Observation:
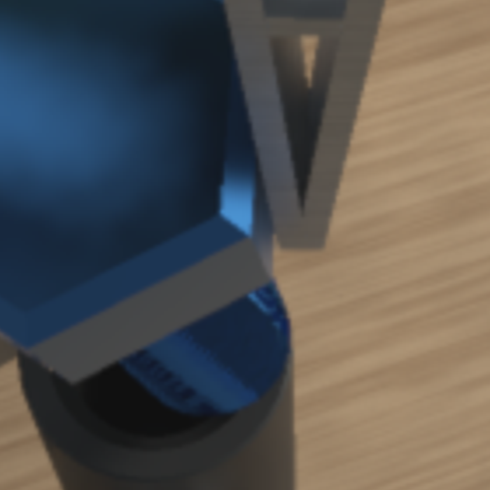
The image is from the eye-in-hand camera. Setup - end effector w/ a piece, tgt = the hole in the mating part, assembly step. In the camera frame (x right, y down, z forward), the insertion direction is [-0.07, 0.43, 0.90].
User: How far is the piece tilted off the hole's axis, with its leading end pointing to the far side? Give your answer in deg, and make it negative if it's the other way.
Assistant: +9.0
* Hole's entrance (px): (156, 347)
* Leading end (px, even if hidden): (213, 337)
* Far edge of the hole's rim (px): (143, 269)
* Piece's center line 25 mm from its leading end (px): (177, 287)
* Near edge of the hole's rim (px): (169, 429)
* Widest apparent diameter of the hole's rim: 175 px
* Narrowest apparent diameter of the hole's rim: 161 px
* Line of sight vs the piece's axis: 12.4 degrees
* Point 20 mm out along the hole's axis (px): (140, 272)
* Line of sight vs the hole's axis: 20.2 degrees
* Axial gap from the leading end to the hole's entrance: 2 mm
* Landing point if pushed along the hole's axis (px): (214, 343)
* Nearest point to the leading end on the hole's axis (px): (155, 342)
